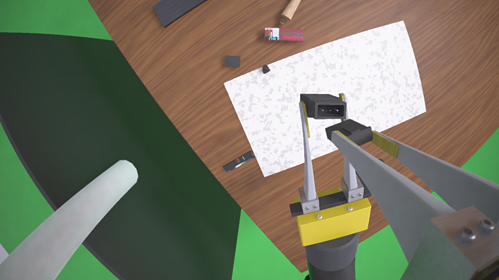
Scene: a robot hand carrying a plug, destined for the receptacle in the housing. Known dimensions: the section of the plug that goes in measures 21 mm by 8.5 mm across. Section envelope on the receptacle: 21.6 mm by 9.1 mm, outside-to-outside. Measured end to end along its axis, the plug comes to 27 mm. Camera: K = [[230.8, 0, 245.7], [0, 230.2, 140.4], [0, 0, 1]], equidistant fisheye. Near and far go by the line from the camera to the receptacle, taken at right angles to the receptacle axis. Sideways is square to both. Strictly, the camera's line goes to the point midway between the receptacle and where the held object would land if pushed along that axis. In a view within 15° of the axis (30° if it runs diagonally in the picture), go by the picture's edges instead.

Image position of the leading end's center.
[338, 128]
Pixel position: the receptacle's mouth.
[331, 110]
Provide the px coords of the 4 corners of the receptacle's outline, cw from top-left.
[317, 104], [344, 105], [343, 116], [317, 116]
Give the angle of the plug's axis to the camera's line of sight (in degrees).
29°
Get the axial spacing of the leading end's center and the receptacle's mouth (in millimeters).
13 mm
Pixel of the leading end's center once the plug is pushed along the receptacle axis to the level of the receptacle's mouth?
[332, 124]
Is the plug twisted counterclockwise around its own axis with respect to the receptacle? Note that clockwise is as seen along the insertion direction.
yes
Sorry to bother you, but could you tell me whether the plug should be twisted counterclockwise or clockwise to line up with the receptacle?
Clockwise
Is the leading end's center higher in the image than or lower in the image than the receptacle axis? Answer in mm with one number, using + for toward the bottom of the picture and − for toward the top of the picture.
8
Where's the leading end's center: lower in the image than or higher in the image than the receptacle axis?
lower
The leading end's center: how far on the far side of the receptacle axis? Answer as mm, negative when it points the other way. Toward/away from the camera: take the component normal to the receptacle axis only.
6
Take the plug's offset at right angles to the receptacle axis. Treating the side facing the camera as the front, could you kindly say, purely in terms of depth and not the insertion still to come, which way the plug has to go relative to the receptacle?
Toward the front
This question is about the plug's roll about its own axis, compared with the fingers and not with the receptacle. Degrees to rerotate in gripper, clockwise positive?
+19°
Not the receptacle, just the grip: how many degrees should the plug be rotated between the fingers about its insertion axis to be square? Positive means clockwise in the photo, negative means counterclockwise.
19°
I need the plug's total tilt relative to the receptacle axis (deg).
3°
